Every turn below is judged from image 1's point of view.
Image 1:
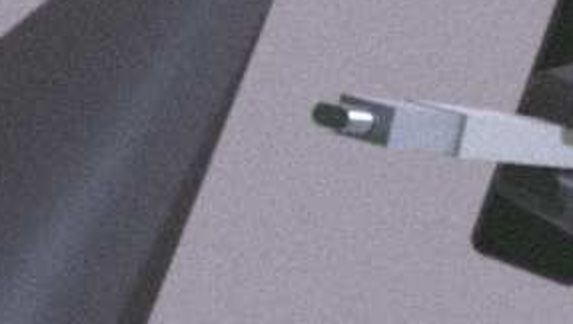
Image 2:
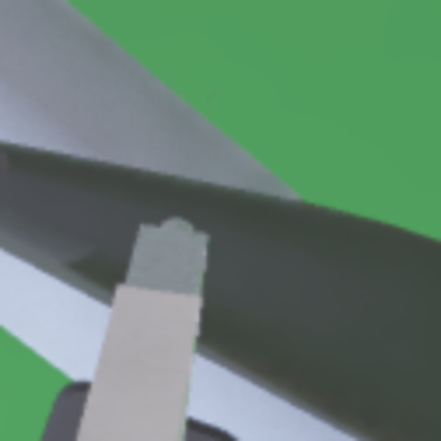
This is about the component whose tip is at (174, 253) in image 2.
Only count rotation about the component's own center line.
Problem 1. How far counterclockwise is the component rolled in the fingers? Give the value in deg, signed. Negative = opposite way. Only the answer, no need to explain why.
8
